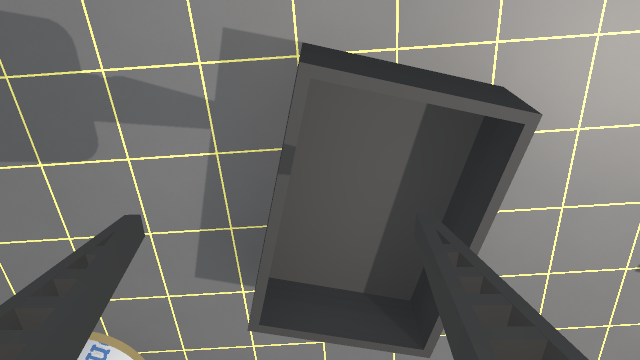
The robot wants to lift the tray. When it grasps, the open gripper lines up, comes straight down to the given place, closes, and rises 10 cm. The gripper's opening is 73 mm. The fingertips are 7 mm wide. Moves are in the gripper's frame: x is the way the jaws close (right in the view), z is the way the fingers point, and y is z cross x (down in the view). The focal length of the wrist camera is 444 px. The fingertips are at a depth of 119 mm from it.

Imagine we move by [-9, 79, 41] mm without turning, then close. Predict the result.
A finger hits the tray on the way in.
